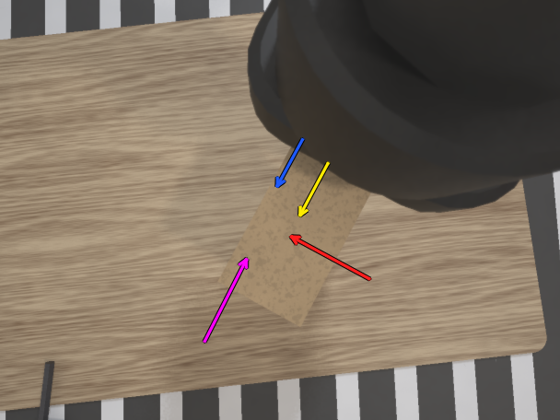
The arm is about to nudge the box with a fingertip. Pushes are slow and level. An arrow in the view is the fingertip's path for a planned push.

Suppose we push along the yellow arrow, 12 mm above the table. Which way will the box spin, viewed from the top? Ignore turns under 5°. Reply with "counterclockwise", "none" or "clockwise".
none
